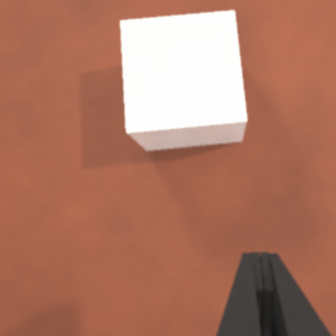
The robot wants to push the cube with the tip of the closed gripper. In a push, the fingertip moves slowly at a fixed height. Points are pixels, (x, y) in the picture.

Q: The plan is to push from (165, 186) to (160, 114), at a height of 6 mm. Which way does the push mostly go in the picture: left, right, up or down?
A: up

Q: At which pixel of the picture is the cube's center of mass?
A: (186, 86)

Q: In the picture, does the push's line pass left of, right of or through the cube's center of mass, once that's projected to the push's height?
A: Left of it

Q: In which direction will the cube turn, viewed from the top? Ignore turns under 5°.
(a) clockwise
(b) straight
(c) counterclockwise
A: a
